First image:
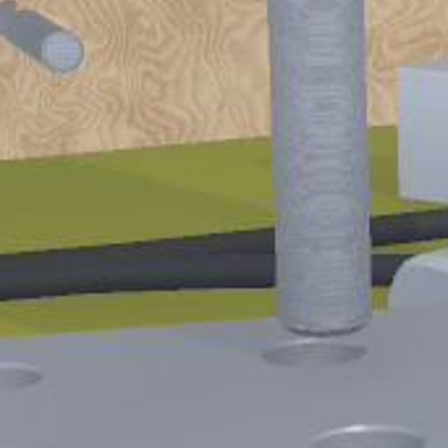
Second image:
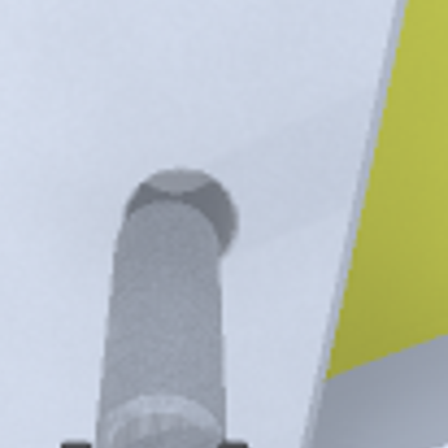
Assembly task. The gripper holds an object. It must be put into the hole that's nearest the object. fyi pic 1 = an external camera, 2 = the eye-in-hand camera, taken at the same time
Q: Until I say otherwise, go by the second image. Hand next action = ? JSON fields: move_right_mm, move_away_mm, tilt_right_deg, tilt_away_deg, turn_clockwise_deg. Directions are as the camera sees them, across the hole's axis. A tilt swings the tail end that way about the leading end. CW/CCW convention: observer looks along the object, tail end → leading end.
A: {"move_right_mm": 1.3, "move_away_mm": -1.1, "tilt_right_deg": 1, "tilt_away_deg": 0, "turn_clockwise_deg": 0}
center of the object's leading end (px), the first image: (325, 327)
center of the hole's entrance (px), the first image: (313, 352)
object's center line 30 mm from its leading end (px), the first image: (317, 60)
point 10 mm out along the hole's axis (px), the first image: (310, 265)
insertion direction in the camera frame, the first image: [-0.01, 0.97, 0.24]
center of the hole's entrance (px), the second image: (180, 224)
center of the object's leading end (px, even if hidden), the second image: (166, 246)
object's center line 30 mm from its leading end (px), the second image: (162, 383)
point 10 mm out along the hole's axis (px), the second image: (181, 263)
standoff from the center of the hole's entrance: 3 mm
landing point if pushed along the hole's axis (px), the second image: (166, 234)
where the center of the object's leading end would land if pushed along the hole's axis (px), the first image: (326, 353)
